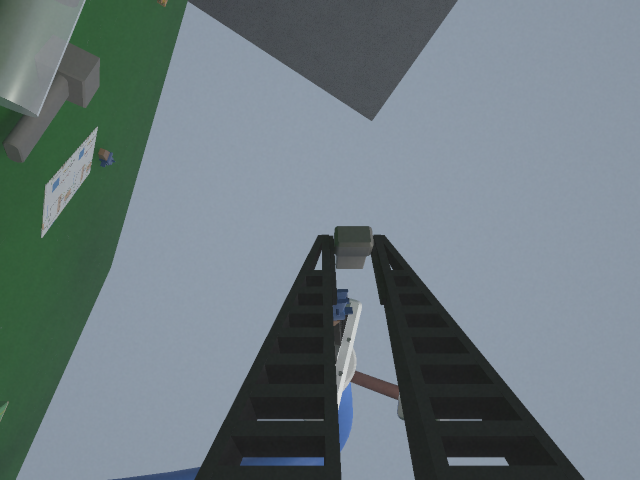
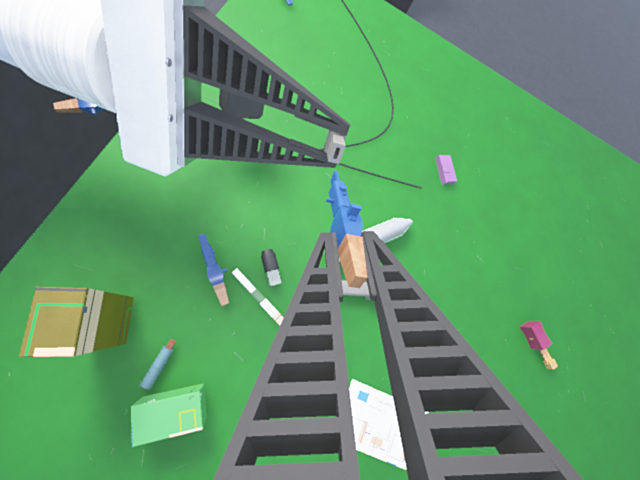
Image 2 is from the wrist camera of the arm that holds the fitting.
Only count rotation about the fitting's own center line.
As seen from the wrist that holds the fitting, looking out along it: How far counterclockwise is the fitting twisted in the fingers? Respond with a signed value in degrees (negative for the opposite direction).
-20
